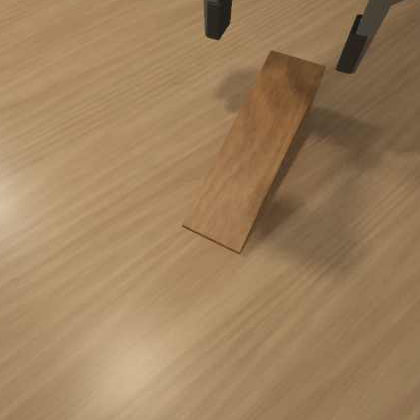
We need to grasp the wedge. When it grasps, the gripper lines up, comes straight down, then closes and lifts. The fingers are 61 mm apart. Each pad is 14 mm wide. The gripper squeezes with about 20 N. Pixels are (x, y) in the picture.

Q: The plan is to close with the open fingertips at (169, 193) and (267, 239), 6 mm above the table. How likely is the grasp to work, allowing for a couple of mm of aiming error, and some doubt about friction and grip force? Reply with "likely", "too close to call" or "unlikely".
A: too close to call
